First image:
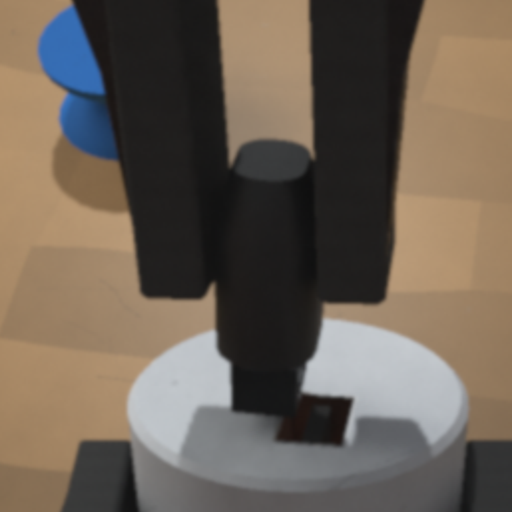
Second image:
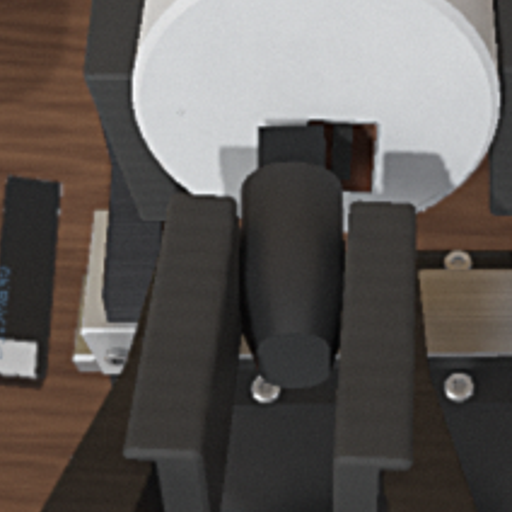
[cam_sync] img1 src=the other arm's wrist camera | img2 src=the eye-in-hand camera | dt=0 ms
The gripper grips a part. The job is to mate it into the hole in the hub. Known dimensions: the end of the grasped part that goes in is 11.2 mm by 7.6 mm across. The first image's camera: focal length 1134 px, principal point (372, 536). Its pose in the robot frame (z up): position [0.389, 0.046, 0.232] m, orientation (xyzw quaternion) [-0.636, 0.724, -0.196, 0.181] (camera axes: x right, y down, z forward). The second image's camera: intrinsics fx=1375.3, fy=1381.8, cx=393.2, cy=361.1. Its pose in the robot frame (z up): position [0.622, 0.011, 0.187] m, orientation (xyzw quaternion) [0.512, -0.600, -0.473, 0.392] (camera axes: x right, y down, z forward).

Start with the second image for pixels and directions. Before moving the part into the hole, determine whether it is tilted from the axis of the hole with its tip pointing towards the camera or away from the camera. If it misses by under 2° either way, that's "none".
Towards
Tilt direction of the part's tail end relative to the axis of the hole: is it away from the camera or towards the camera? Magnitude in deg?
Away, 4°
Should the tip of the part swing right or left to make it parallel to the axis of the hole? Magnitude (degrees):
Right, 3°
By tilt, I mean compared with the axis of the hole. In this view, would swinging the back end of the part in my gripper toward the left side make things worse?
No
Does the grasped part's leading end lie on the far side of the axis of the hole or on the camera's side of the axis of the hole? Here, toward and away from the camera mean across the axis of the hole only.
Camera's side
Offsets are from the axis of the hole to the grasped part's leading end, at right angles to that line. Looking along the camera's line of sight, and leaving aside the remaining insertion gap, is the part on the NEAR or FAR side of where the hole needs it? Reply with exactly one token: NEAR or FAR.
NEAR
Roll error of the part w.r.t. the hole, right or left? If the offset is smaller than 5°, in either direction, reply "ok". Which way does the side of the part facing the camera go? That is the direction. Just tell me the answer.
ok
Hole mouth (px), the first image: (316, 418)
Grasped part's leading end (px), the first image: (270, 390)
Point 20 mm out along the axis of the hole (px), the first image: (315, 260)
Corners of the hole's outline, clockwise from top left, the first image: (291, 392), (354, 397), (342, 446), (275, 441)
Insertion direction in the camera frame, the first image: [-0.02, 0.80, 0.59]
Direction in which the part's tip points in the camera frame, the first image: [-0.06, 0.76, 0.65]
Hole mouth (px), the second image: (341, 158)
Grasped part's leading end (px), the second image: (291, 156)
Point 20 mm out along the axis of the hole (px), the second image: (338, 286)
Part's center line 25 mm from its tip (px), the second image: (293, 333)
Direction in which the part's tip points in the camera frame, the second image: [-0.05, -0.84, 0.54]
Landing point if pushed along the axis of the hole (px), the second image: (292, 143)
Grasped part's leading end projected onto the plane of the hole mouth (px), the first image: (270, 406)
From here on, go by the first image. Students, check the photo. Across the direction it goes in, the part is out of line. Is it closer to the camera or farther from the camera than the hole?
Farther
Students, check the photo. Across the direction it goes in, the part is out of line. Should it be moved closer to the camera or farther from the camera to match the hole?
Closer
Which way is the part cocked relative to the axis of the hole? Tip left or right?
Left
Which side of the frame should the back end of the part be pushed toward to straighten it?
Left
